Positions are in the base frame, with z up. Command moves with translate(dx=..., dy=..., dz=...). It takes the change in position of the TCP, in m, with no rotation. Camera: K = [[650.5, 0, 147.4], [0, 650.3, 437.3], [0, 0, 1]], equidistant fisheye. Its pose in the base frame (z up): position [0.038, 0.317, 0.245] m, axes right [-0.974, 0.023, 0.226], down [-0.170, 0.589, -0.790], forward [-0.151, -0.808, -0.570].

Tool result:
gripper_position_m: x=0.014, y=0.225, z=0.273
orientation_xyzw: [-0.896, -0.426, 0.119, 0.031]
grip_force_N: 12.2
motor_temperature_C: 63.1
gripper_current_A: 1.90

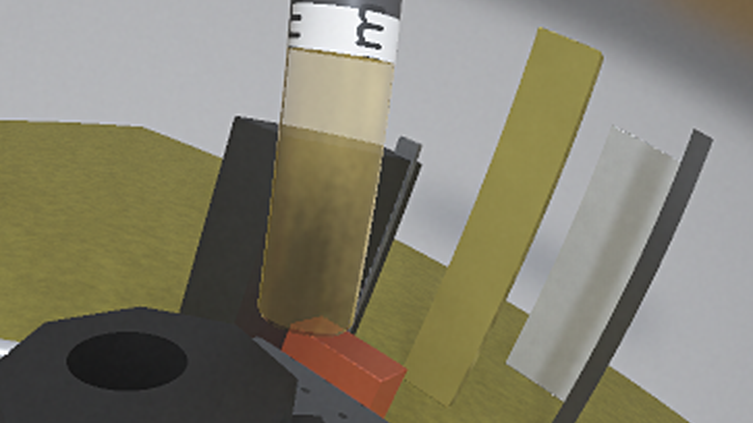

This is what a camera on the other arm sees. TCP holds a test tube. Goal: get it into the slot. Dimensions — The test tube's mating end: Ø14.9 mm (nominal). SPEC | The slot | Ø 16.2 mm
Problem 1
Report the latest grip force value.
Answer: 12.2 N

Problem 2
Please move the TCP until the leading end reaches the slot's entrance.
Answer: translate(dx=0.026, dy=0.012, dz=-0.006)

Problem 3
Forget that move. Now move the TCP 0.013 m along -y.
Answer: translate(dx=0.000, dy=-0.013, dz=0.000)
